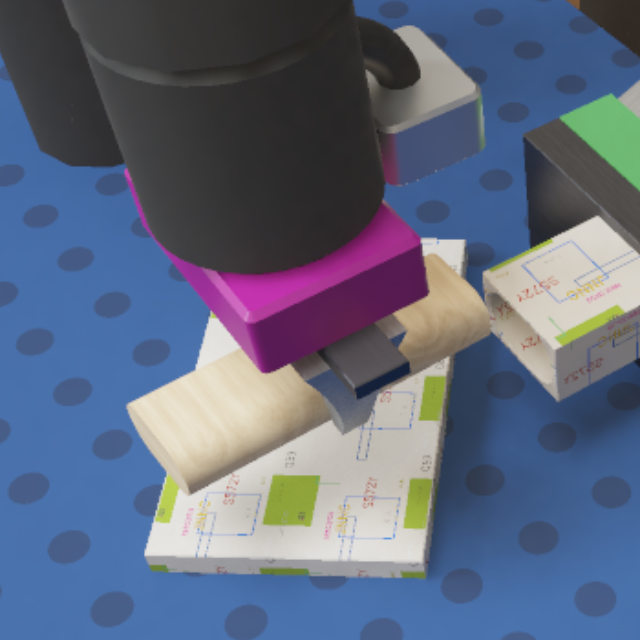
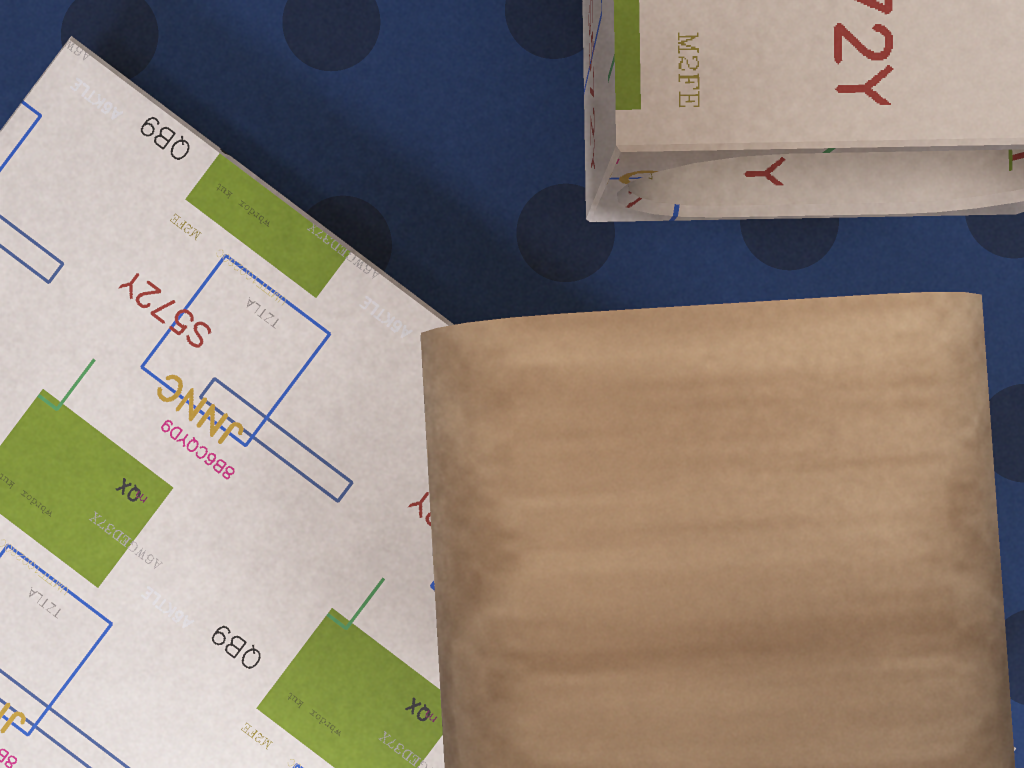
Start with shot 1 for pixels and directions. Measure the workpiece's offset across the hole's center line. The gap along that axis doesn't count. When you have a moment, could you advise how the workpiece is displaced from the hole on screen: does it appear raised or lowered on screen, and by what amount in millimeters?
Raised, 23.3 mm

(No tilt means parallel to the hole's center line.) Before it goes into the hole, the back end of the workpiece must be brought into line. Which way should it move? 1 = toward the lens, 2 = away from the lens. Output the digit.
2

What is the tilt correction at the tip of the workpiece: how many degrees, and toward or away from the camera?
3° toward the camera

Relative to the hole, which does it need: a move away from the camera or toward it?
toward
